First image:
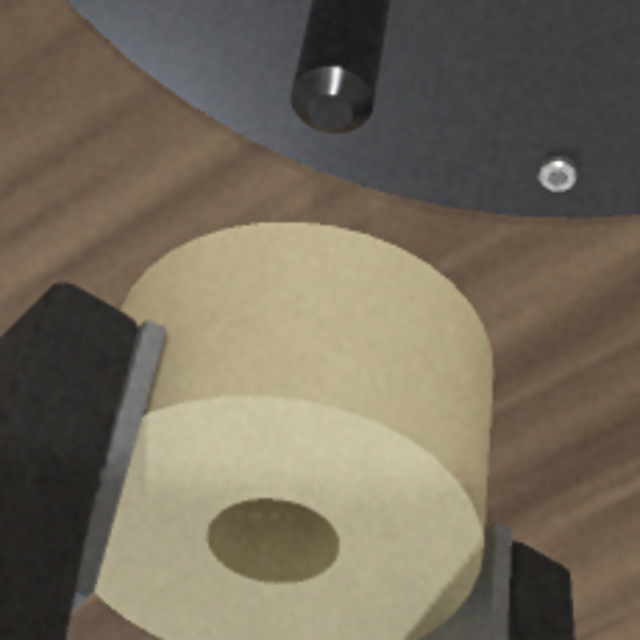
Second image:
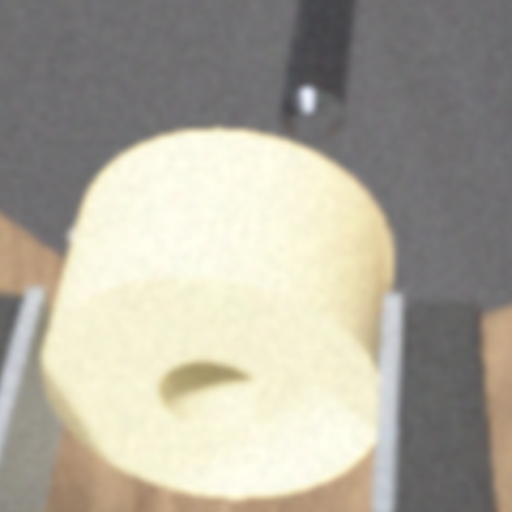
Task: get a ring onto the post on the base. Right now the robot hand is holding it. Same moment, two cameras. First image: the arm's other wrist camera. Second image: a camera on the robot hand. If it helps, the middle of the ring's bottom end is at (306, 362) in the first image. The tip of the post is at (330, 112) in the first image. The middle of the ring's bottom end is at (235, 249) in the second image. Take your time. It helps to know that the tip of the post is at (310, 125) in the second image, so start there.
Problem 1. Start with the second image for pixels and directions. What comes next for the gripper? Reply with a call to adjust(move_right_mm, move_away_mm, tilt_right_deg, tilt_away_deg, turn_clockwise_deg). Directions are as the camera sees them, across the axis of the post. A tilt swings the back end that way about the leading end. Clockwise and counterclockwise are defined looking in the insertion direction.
adjust(5.4, 3.7, 0, 0, 0)
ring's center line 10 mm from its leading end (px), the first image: (287, 462)
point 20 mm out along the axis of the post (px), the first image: (298, 273)
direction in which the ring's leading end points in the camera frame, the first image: [0.00, -0.62, 0.78]
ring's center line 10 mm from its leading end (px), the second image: (221, 332)
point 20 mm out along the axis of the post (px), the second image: (293, 264)
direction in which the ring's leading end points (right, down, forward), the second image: [0.00, -0.62, 0.78]
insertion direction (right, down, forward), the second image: [0.00, -0.62, 0.78]
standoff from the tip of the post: 22.7 mm
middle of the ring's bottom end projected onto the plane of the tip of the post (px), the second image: (262, 90)
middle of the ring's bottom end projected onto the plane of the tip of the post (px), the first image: (339, 173)
